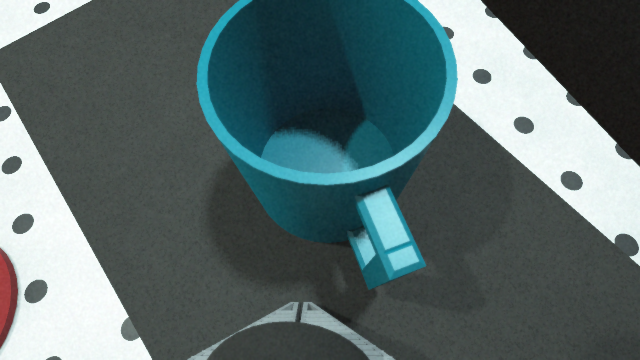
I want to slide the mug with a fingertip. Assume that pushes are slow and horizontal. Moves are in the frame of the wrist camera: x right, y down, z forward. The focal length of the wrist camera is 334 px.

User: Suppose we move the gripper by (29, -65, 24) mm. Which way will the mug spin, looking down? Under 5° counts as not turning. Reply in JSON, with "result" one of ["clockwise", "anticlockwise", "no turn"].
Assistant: {"result": "anticlockwise"}

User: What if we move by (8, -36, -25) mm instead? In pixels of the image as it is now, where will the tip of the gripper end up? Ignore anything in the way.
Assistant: (317, 242)

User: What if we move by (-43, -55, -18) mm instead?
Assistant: (200, 196)

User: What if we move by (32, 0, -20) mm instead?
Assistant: (373, 324)
